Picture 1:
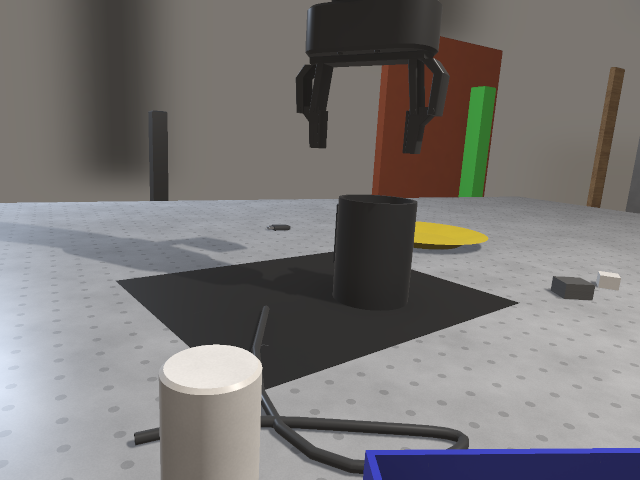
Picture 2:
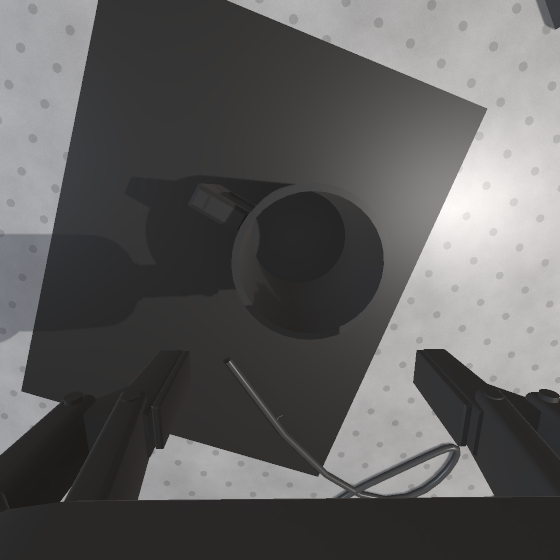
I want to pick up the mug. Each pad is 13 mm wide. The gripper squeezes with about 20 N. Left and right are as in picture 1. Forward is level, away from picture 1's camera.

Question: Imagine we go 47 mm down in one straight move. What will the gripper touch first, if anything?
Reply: Nothing
